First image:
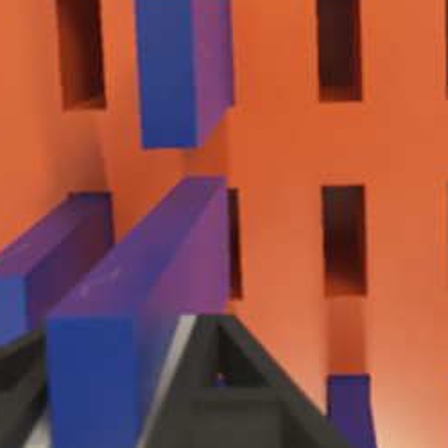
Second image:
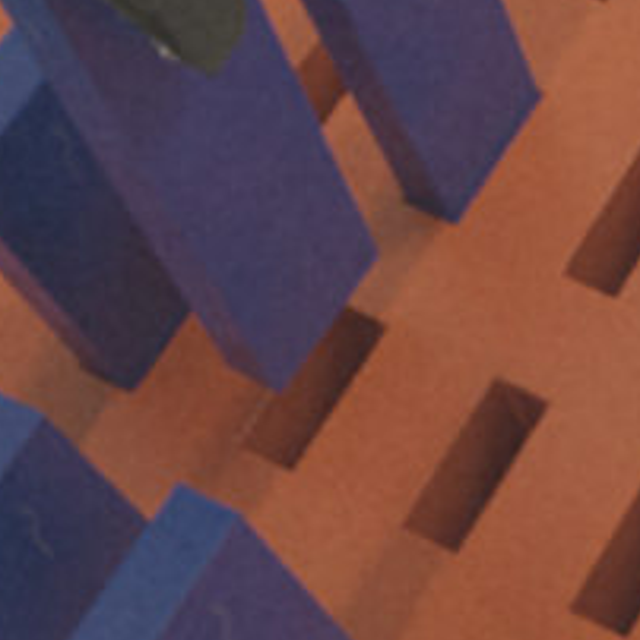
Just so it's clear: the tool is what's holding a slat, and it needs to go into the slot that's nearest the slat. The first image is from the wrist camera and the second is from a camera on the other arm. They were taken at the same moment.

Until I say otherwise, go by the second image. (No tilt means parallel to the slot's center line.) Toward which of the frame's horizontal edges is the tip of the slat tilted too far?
Toward the bottom edge

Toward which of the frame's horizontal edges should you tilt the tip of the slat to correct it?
Toward the top edge

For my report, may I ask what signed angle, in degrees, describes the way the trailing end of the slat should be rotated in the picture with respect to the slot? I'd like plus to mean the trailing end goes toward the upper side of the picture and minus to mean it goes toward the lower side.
-2°

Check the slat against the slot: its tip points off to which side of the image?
Left

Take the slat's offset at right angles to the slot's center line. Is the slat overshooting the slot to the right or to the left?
right

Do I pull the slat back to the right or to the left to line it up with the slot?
left

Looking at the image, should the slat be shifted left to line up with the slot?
Yes

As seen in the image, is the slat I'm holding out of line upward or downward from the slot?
upward
